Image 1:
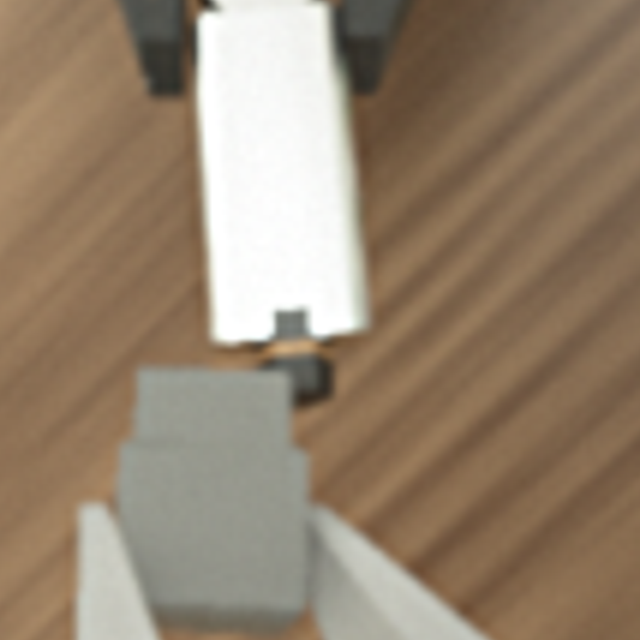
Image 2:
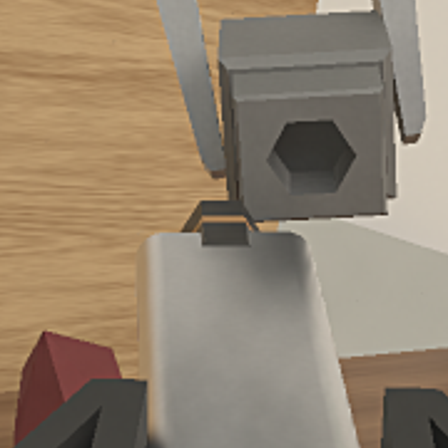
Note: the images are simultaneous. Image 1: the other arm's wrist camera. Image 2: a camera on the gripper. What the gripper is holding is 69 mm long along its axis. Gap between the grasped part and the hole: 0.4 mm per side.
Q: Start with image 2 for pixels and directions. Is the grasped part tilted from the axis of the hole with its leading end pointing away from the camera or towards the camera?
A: Towards
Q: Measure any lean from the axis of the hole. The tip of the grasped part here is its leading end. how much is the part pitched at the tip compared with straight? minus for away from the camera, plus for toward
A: +3°
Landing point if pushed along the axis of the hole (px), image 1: [297, 404]
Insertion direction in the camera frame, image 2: [0.00, -0.37, 0.93]
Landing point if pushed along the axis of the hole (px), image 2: [220, 228]
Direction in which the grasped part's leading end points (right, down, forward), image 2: [-0.08, -0.42, 0.90]
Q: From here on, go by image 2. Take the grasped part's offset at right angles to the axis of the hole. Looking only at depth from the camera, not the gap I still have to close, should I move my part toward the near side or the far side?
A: Toward the near side.
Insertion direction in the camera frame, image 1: [-0.06, 0.96, -0.27]
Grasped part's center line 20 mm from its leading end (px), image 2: [233, 330]
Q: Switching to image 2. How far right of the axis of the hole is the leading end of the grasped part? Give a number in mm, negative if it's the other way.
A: -9
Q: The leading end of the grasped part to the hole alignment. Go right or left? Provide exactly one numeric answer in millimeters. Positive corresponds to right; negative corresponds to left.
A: 9
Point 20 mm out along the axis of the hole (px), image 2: [318, 238]
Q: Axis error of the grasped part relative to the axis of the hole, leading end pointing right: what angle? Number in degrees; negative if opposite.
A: -4
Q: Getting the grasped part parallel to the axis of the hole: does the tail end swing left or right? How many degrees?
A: 4° left
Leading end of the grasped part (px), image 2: [219, 230]
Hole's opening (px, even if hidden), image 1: [209, 385]
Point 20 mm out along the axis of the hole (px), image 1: [212, 199]
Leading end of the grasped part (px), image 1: [297, 400]
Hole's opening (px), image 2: [311, 158]
